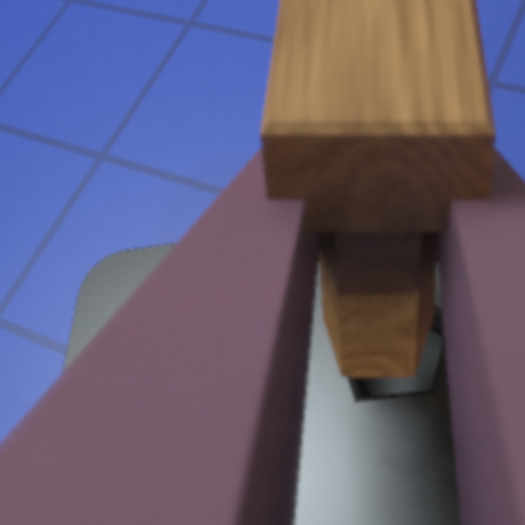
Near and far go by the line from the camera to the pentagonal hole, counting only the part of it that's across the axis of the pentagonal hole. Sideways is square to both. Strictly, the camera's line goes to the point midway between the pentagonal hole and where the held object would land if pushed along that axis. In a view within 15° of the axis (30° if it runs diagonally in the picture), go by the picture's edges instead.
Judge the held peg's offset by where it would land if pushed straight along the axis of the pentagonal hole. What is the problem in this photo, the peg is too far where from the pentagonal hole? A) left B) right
A

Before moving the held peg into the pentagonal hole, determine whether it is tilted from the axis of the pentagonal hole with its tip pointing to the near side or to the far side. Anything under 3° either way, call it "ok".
Near side

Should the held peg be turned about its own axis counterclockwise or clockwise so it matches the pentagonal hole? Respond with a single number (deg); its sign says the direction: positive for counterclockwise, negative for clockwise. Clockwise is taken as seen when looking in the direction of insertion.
0

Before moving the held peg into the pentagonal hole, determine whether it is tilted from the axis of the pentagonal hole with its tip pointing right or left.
Left

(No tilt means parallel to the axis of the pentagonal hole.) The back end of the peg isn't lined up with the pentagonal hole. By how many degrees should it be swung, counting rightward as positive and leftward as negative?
-18°

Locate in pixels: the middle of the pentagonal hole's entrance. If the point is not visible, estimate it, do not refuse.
(392, 342)

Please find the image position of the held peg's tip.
(378, 338)

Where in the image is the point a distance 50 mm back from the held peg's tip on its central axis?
(378, 101)

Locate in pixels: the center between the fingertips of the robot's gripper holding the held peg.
(378, 191)

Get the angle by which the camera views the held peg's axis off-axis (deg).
34°

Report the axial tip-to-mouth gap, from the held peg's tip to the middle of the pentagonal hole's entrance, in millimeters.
3.4 mm

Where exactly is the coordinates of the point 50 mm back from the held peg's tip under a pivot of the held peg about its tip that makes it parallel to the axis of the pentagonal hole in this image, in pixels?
(276, 175)

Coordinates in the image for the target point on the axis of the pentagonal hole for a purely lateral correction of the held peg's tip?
(387, 334)

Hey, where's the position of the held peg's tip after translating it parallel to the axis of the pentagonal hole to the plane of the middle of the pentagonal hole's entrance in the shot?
(383, 346)
